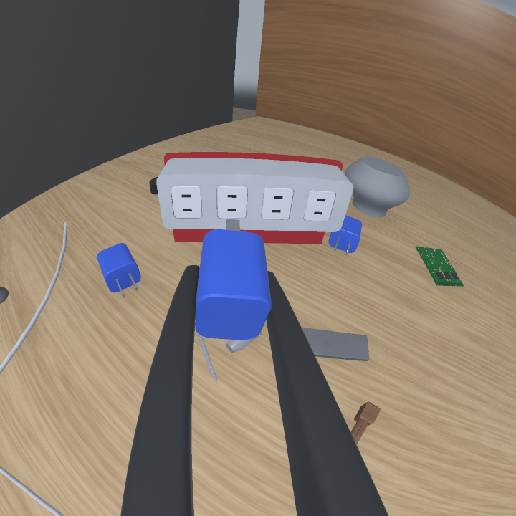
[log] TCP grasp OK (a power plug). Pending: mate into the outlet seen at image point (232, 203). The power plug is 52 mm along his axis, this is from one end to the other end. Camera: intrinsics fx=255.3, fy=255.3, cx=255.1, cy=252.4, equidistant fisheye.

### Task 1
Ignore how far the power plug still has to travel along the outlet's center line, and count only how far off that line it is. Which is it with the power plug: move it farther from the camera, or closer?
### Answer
Move it farther from the camera, 25.6 mm.
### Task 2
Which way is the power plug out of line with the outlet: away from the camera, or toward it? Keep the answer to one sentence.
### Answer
It is out of line toward the camera.
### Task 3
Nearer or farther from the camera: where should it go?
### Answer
farther
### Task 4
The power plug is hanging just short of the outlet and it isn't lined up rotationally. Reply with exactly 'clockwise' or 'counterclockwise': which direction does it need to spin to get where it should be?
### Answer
counterclockwise
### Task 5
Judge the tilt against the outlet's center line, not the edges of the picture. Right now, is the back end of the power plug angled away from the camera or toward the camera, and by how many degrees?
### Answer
Away from the camera, 3 degrees
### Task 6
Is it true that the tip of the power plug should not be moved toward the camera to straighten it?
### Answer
Yes
